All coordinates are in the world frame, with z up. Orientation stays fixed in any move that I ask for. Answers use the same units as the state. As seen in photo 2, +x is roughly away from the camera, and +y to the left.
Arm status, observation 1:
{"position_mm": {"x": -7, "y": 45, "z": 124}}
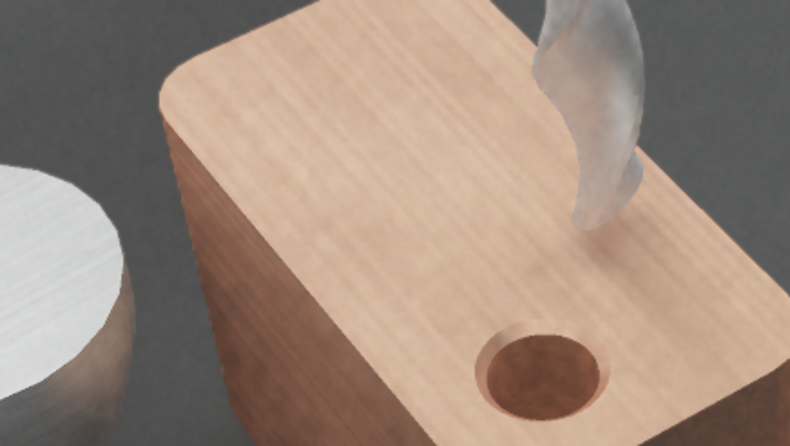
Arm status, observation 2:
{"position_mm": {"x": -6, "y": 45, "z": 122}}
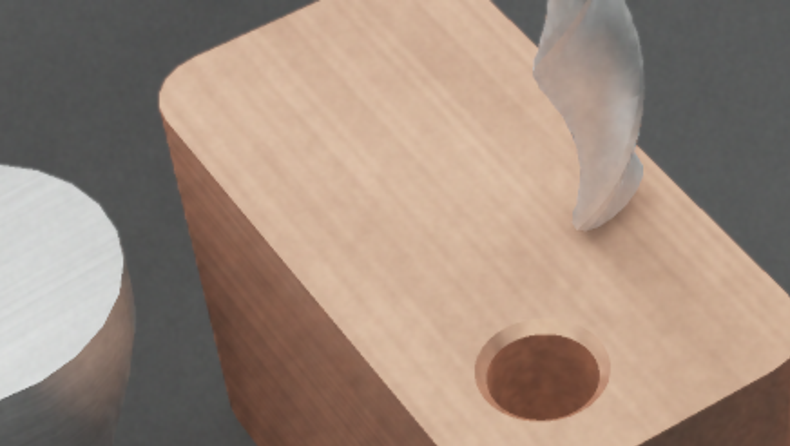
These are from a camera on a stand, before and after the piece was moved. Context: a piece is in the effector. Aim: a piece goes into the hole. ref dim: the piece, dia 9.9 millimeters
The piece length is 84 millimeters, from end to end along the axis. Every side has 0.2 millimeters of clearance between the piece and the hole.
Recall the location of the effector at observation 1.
{"x": -7, "y": 45, "z": 124}

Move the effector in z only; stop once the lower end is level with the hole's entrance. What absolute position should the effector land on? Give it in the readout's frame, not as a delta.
{"x": -6, "y": 45, "z": 121}

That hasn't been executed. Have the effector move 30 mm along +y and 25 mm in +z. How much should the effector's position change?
{"x": 0, "y": 30, "z": 25}
